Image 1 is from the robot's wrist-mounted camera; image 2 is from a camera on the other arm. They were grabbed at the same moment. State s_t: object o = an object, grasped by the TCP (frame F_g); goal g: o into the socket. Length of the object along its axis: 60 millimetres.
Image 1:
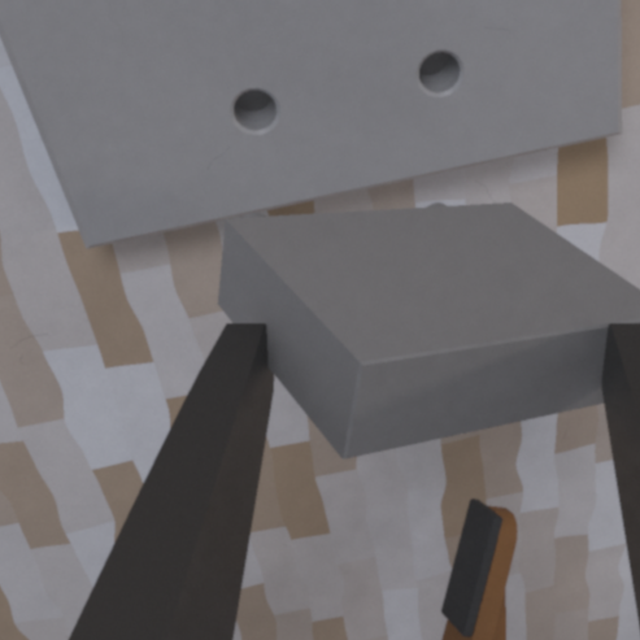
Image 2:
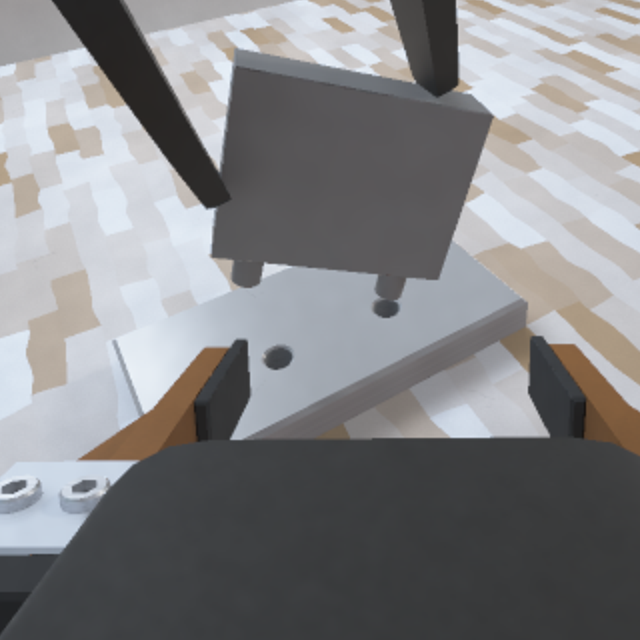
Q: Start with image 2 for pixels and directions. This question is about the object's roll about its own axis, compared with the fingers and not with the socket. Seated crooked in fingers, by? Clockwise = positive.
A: +13°

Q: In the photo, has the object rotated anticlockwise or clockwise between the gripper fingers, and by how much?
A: It has rotated 13° clockwise between the fingers.

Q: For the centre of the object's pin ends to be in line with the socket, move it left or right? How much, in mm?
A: 2 mm right

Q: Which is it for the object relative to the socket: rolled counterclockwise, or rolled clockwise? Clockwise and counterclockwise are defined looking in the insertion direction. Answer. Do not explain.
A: Clockwise

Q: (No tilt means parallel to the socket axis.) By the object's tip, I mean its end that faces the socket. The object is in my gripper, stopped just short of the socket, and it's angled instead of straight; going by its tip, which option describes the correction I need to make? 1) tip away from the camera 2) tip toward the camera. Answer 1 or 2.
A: 1

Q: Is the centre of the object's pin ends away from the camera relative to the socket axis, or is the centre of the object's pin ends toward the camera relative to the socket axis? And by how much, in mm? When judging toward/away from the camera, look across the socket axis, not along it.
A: 15 mm toward

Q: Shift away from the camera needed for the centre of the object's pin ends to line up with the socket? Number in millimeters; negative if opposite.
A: 15

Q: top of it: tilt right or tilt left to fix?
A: left

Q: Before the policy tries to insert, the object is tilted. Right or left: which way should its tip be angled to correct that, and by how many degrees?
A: Right, 19 degrees
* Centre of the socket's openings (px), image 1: (348, 92)
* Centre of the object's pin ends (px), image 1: (346, 225)
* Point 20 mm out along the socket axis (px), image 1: (362, 131)
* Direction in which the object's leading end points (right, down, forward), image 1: [-0.53, -0.49, 0.69]
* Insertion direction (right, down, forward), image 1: [-0.21, -0.58, 0.79]
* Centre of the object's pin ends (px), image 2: (318, 287)
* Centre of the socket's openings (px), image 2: (334, 331)
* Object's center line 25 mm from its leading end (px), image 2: (336, 209)
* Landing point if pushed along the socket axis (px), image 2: (332, 364)
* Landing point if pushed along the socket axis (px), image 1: (326, 152)

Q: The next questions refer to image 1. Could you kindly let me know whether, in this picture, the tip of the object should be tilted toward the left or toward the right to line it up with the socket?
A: The tip should be tilted toward the right.

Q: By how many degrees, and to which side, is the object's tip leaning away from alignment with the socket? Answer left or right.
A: 20 degrees, left

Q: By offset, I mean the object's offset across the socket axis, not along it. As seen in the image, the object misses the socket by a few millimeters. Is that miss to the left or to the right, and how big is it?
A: To the left, 9 mm

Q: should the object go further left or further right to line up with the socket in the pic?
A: further right
